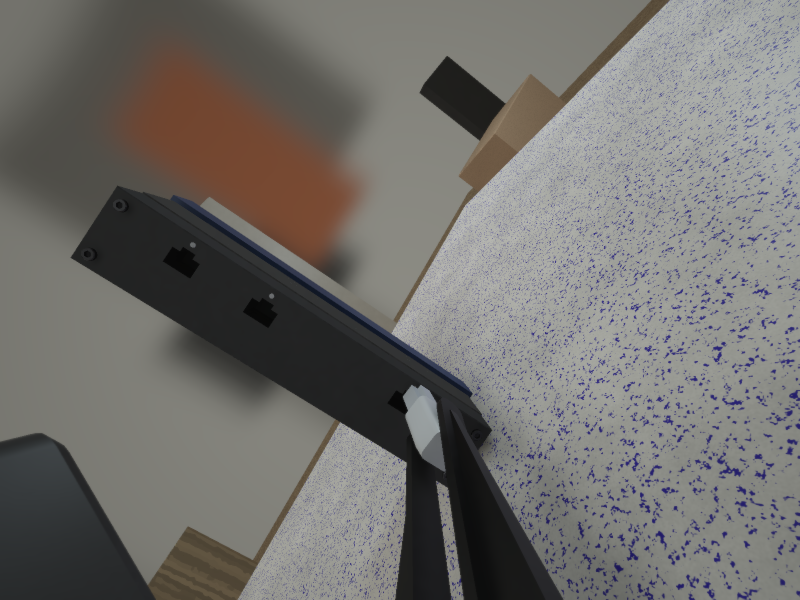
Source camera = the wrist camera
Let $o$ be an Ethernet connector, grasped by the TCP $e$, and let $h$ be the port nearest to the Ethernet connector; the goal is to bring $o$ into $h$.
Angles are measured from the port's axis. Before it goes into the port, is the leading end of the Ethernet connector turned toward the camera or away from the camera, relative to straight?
toward
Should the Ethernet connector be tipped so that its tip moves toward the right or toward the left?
Its tip should move toward the right.
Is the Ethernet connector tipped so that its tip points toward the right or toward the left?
Its tip points toward the left.
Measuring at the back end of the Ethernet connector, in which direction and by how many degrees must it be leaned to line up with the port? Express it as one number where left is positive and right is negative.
+2.5°
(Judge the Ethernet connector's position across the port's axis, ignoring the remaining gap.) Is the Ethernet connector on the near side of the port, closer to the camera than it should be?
Yes
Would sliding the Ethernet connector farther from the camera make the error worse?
No
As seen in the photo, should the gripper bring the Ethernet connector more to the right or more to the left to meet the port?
It should bring it more to the left.
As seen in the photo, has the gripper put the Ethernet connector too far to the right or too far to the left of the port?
It has put it too far to the right.
